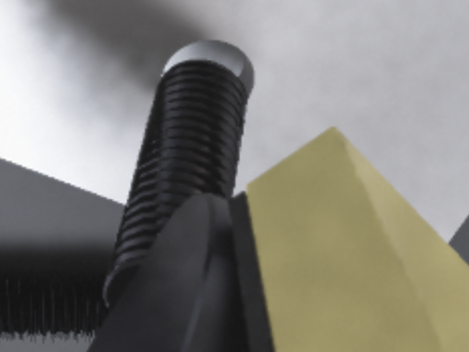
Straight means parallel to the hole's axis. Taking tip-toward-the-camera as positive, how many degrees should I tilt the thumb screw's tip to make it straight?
-2 degrees

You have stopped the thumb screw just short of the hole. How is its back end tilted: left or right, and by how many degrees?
Left, 16°

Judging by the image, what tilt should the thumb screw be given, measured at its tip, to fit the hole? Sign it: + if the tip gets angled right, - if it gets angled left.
-16°

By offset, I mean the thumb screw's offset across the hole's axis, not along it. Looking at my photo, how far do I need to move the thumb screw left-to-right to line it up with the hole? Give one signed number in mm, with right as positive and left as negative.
+1.0 mm

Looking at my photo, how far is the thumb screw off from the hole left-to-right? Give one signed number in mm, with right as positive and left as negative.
-1.0 mm
